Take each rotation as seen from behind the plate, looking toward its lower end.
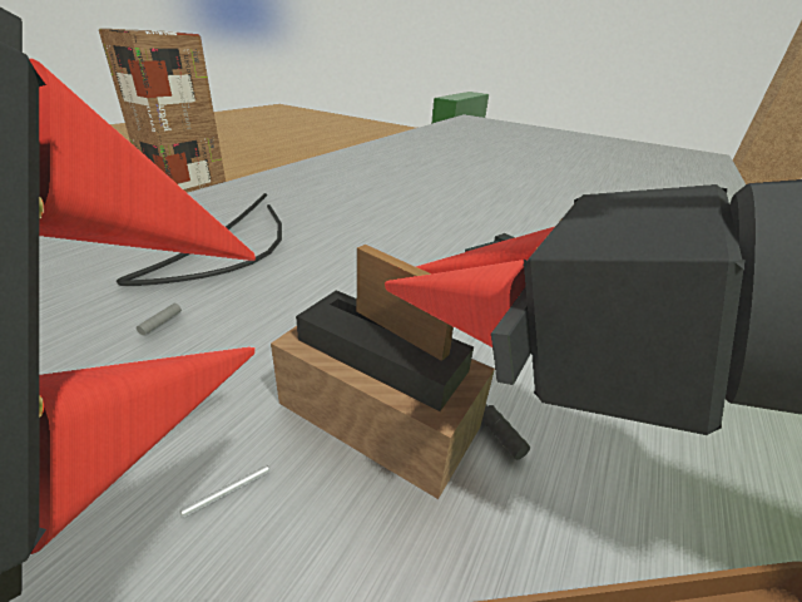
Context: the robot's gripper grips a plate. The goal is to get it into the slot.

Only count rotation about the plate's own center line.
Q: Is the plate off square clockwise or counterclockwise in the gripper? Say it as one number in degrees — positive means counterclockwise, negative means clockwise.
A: -8.8
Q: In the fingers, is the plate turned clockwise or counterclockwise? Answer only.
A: Clockwise
